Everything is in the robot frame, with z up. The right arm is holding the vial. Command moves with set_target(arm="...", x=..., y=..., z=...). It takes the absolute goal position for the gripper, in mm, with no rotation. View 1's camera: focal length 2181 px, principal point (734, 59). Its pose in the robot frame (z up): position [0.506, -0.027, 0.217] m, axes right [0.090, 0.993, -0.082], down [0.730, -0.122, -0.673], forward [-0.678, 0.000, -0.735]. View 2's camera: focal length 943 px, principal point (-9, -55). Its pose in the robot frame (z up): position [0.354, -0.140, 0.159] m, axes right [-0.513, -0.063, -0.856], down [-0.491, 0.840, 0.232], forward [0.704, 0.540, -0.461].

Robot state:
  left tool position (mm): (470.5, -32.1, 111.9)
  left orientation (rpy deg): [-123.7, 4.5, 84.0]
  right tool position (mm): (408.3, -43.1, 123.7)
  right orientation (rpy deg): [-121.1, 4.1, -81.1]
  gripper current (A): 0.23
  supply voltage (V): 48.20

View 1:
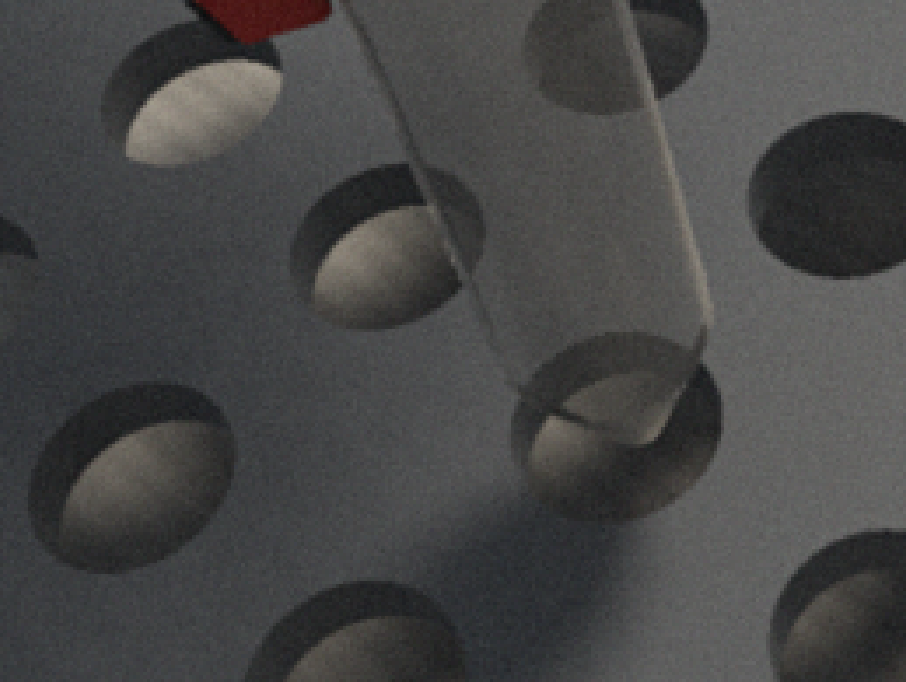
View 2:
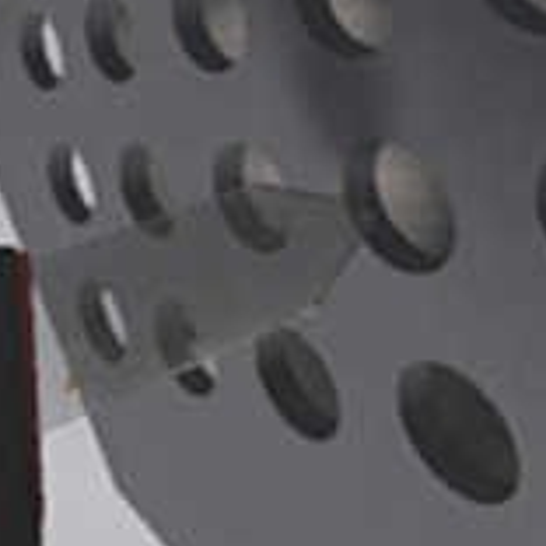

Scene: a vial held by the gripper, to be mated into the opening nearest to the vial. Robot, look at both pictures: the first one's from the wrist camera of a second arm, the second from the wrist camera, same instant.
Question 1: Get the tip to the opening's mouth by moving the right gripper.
set_target(arm="right", x=405.8, y=-45.2, z=119.9)
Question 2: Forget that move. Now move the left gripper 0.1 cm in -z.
set_target(arm="left", x=470.5, y=-32.1, z=110.9)
